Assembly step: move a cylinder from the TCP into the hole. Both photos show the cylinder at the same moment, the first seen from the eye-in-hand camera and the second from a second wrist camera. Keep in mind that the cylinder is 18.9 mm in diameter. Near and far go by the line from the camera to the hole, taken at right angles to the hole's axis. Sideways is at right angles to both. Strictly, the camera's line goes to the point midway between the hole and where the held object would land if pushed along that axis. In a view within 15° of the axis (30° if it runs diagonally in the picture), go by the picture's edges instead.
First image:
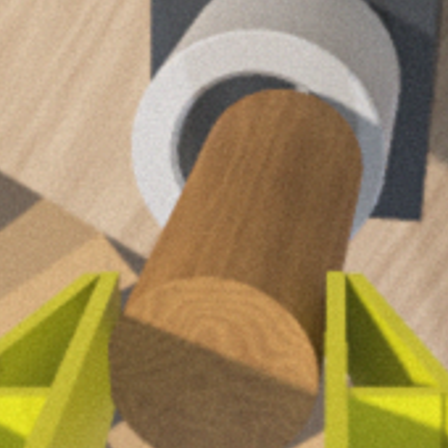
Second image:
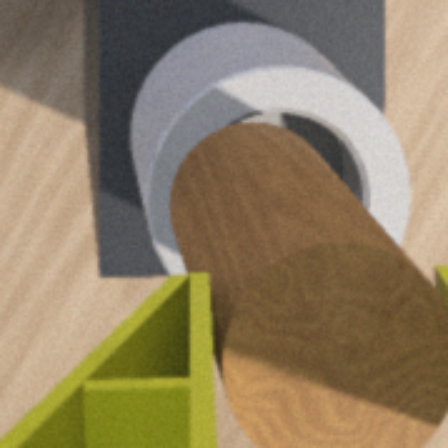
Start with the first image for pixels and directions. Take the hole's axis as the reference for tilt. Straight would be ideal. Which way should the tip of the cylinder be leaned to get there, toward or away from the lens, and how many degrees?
Away from the lens, 1.8°

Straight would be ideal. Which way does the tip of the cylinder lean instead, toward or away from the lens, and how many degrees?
Toward the lens, 1.8°

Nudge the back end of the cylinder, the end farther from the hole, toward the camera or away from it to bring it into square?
Toward the camera

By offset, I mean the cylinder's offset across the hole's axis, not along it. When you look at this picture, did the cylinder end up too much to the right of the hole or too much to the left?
right
